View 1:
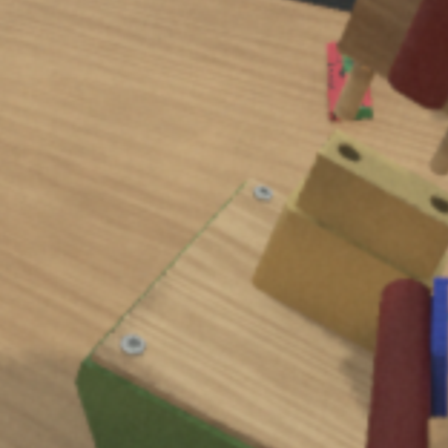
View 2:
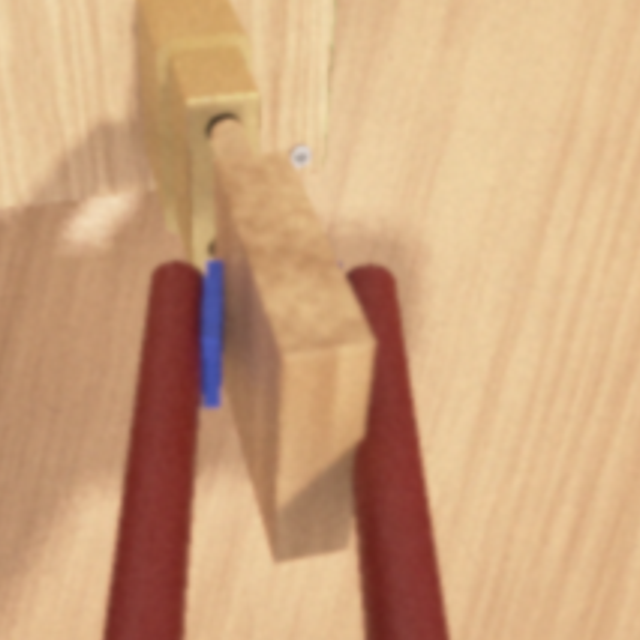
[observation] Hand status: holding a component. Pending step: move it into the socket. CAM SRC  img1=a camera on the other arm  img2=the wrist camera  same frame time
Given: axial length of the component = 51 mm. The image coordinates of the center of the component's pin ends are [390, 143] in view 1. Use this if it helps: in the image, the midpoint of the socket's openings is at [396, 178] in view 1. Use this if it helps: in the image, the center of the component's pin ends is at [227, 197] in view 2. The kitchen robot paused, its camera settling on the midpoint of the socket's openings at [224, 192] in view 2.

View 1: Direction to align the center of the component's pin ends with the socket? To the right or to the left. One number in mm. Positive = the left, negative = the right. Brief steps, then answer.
Tip at [390, 143], socket at [396, 178]
Gap along the axis ≈ 7.6 mm
Pushed straight in, it lands at [377, 170]
Its miss has a component of 21.3 px to the left
Scale that way ≈ 4.73 px/mm
Offset = 21.3 / 4.73 = 4.5 mm
Answer: -4.5
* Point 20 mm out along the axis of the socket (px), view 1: [435, 104]
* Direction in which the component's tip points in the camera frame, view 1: [-0.43, 0.68, 0.60]
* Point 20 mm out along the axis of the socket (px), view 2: [252, 272]
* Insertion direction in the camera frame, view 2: [-0.23, -0.61, 0.76]
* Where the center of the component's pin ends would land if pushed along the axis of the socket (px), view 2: [217, 169]
